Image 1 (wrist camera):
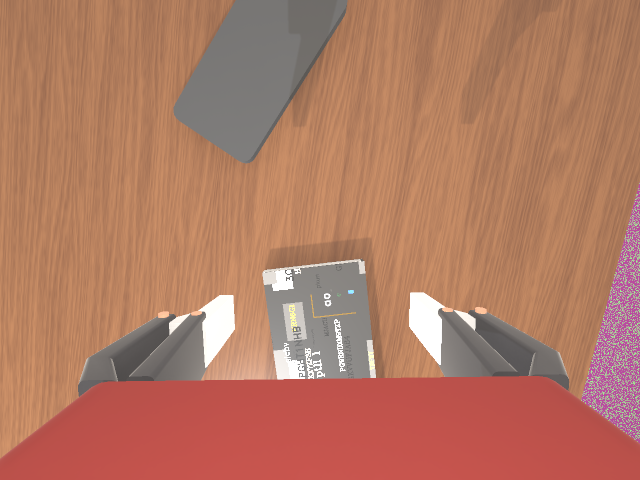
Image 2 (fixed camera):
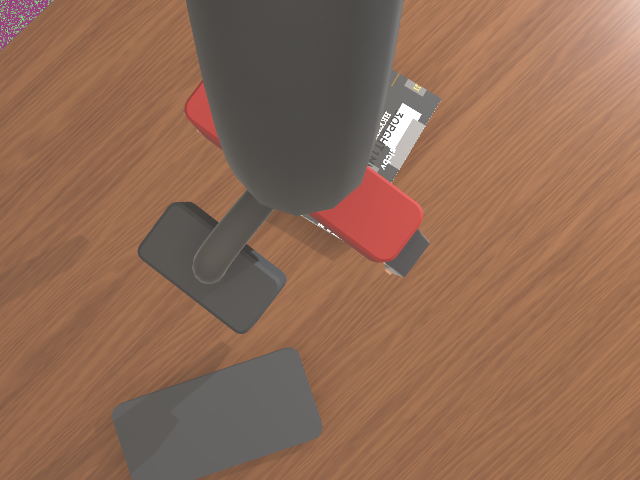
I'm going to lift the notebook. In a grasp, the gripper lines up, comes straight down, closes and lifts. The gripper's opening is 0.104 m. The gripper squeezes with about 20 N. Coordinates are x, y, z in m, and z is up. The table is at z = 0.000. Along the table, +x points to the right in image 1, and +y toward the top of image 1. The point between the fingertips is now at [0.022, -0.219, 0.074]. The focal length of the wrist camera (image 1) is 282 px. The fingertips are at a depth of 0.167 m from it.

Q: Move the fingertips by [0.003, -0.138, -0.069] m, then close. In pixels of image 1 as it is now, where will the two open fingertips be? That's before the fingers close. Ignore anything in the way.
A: [266, 433] and [383, 431]

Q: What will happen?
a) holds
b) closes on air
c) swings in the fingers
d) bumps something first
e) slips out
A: b

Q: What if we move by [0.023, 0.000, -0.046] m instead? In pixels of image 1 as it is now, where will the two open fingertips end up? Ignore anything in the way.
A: [282, 290] and [420, 288]

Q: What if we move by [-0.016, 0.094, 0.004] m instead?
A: [196, 147] and [389, 144]

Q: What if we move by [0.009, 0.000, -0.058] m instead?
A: [268, 286] and [398, 284]

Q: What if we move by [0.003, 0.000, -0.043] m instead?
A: [256, 291] and [395, 289]

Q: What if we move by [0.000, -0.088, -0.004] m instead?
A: [240, 443] and [403, 441]

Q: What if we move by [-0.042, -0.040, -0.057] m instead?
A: [205, 333] and [333, 332]
